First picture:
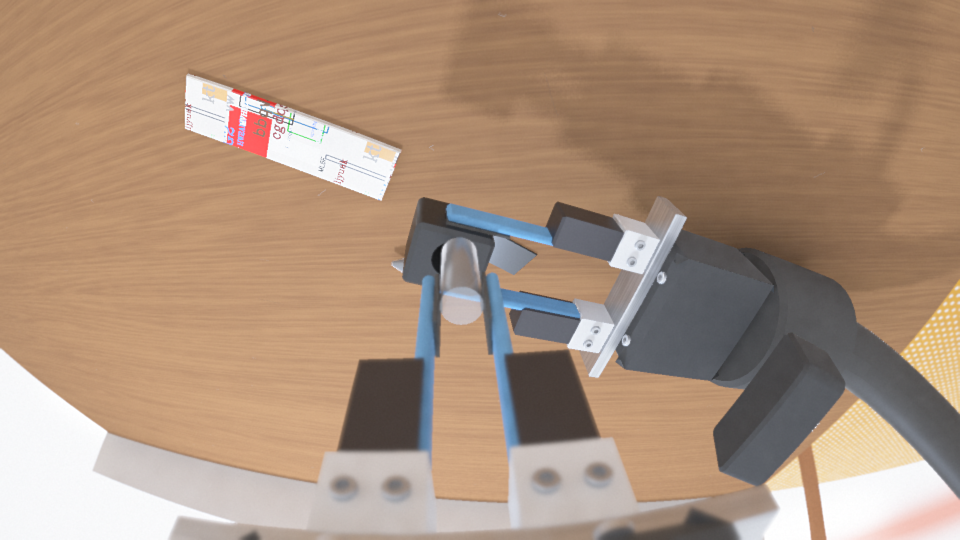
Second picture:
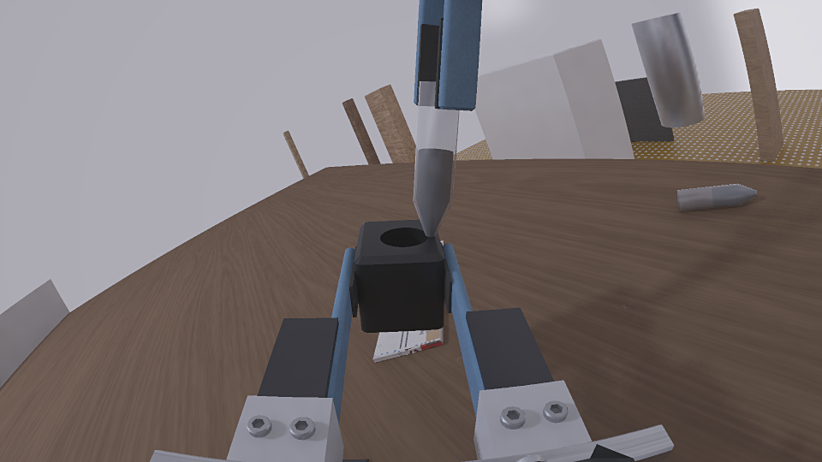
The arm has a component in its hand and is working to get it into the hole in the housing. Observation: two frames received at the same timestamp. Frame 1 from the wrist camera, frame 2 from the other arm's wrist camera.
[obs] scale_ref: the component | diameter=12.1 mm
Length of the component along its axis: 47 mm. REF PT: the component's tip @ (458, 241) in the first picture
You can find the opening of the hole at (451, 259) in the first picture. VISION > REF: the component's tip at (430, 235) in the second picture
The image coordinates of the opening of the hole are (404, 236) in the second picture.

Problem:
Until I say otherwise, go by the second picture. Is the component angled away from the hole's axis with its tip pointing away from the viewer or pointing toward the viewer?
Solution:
Toward
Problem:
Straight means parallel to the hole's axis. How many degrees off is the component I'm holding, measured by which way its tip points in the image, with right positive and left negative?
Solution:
-5°
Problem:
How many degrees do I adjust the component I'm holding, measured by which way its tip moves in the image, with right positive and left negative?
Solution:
5°
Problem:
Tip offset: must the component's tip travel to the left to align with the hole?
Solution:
Yes
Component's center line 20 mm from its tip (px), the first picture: (459, 264)
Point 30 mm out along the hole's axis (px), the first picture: (454, 306)
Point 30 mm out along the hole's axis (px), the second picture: (400, 142)
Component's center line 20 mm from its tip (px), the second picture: (434, 172)
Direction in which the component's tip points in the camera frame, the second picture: [-0.05, 0.94, 0.34]
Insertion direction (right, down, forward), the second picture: [0.03, 0.92, 0.39]
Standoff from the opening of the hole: 0.3 mm
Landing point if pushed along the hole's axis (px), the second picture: (430, 236)
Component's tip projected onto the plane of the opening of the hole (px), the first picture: (458, 241)
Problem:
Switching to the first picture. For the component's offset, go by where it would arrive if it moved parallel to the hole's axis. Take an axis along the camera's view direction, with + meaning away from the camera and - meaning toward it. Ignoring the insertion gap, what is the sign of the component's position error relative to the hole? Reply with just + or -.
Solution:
-
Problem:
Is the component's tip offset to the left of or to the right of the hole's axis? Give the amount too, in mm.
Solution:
Right, 3.2 mm
